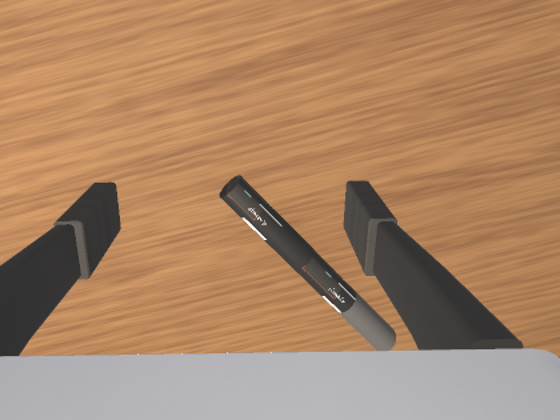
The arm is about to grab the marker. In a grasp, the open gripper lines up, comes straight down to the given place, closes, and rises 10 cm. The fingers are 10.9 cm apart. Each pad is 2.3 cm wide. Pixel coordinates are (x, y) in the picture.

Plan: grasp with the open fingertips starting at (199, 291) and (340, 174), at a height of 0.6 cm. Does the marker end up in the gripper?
Yes
